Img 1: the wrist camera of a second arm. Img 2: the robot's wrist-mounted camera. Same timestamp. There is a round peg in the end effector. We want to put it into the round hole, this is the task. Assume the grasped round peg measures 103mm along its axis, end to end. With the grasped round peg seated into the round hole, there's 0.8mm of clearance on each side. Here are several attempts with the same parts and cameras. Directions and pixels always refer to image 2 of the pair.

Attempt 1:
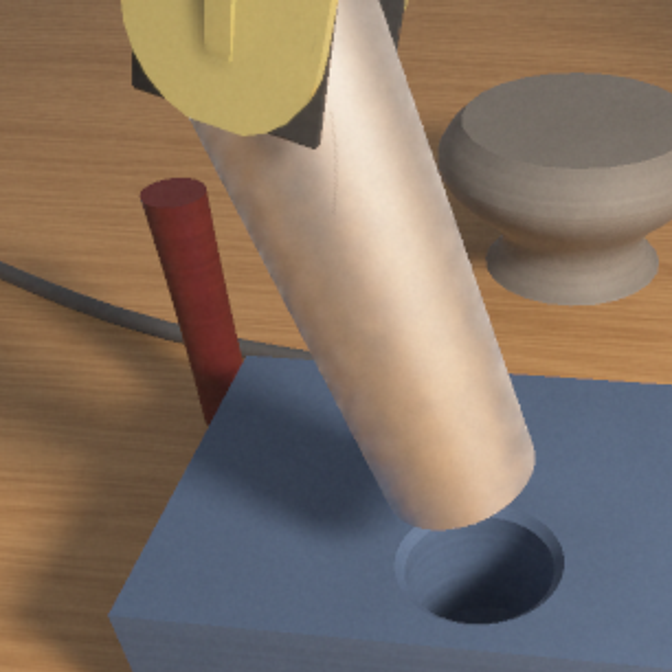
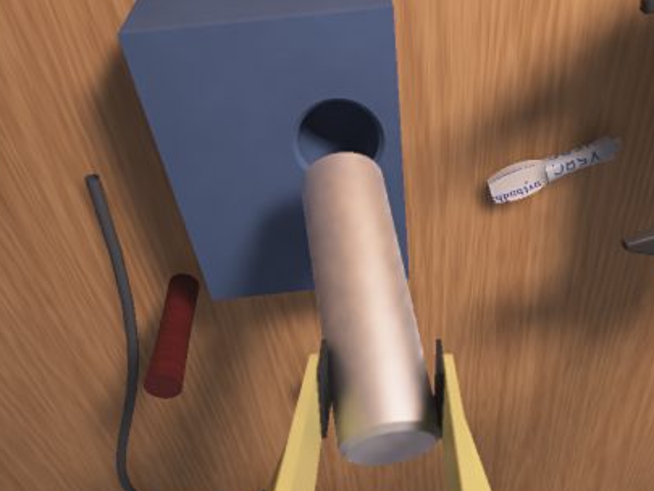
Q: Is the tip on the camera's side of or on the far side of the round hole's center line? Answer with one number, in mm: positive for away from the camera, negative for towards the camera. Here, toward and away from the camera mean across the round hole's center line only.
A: +2.6
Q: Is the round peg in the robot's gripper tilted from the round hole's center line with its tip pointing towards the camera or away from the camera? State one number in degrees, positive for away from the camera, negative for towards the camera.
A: -15
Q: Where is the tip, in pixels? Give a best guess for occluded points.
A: [341, 179]
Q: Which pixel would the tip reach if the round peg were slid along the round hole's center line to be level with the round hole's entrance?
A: [339, 149]
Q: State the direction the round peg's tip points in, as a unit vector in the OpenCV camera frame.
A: [-0.18, -0.86, 0.48]

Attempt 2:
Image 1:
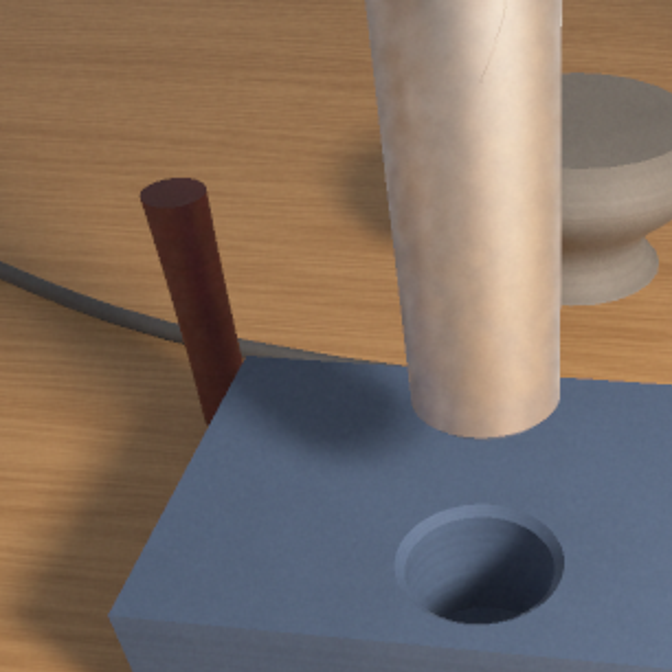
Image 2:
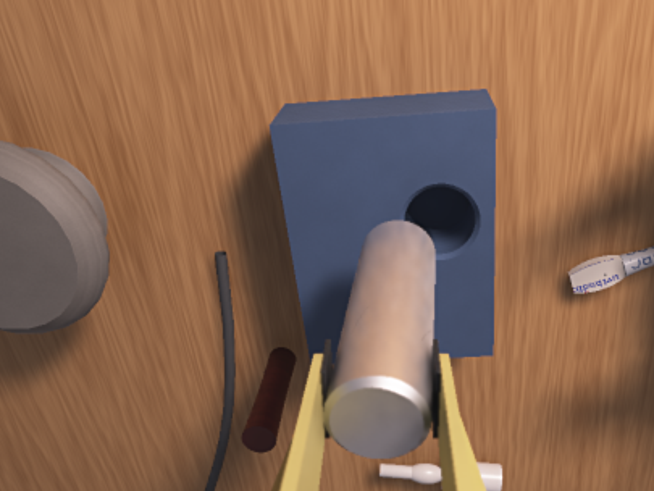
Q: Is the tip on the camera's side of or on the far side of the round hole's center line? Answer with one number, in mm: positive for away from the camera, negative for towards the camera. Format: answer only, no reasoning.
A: +0.8
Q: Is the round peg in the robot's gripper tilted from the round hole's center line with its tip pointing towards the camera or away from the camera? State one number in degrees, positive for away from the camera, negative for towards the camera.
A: -2
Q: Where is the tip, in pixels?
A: [398, 252]
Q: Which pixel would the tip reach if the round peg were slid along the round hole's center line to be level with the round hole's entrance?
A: [399, 226]
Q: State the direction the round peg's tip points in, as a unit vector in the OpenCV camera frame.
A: [0.06, -0.57, 0.82]

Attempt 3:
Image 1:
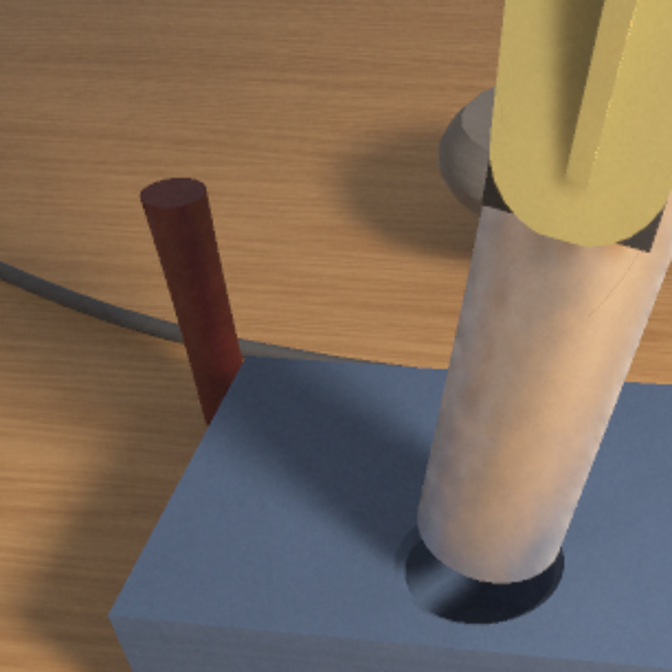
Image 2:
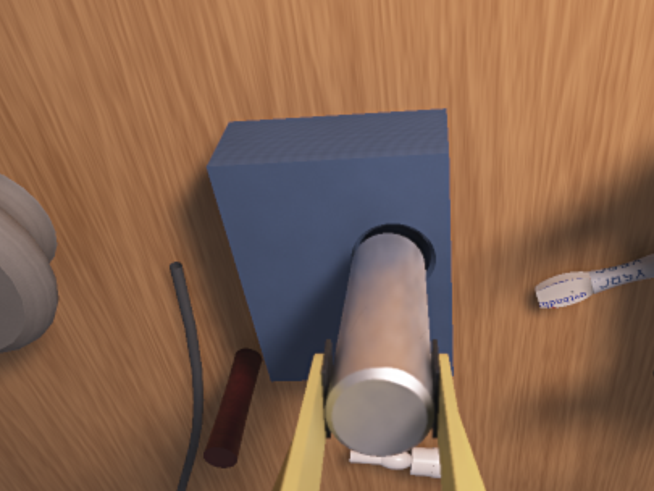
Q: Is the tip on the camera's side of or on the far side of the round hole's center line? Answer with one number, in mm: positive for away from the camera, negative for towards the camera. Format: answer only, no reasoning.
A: -1.4
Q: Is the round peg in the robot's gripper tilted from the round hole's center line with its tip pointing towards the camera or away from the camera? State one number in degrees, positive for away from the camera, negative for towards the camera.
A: +13
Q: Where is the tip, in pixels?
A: [388, 266]
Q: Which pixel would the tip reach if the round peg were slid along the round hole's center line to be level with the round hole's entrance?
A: [388, 256]
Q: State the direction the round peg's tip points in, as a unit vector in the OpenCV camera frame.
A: [0.02, -0.50, 0.86]
